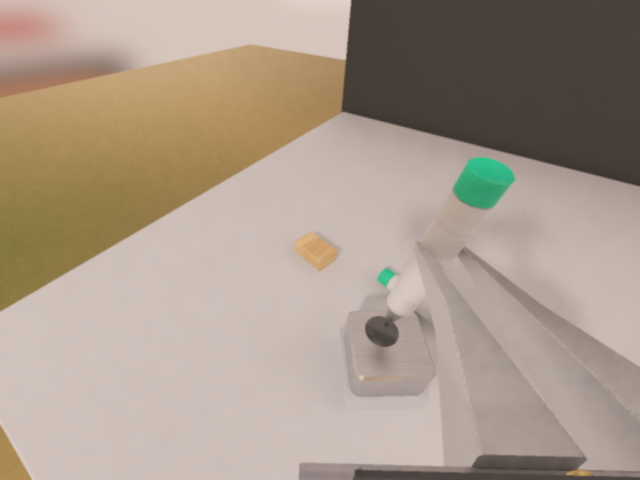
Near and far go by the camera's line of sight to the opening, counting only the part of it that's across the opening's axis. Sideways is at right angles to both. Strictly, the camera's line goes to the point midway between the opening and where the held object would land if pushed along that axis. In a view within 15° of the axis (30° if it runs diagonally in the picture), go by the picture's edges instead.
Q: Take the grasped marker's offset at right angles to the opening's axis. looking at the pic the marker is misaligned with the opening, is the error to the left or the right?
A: to the right
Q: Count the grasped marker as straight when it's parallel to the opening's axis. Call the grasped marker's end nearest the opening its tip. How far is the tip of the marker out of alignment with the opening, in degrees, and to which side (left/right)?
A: 7 degrees, left
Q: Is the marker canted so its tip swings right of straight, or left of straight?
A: Left
